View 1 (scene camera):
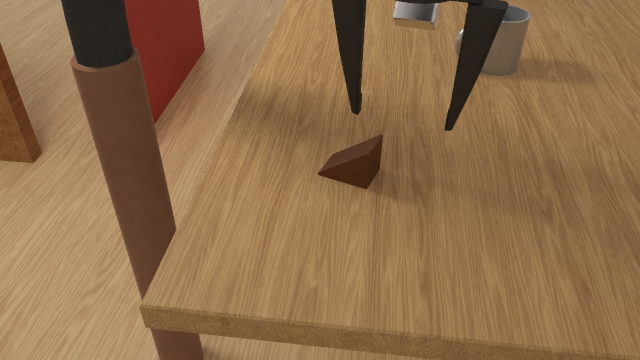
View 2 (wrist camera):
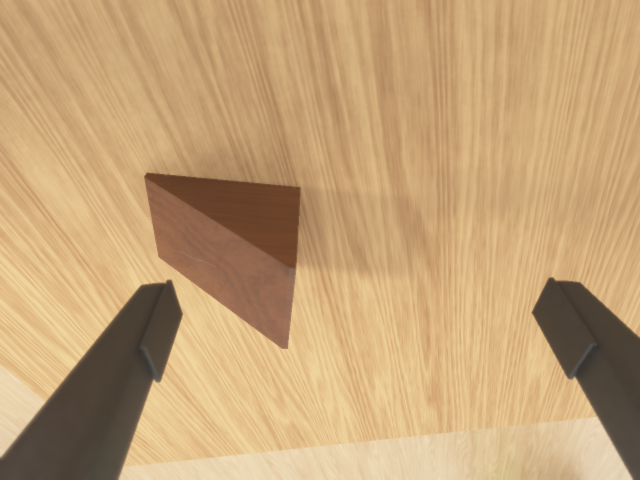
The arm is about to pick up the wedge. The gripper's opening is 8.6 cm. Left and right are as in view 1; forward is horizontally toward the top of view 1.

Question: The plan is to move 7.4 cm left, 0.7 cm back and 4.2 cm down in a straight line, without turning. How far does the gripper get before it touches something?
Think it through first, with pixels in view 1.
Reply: Path of the gripper's tip: [401, 119] to [326, 157]
Height above the table: 6.1 cm to 1.9 cm
After 7.8 cm, a finger hits the wedge at [376, 156].
Answer: About 7.8 cm
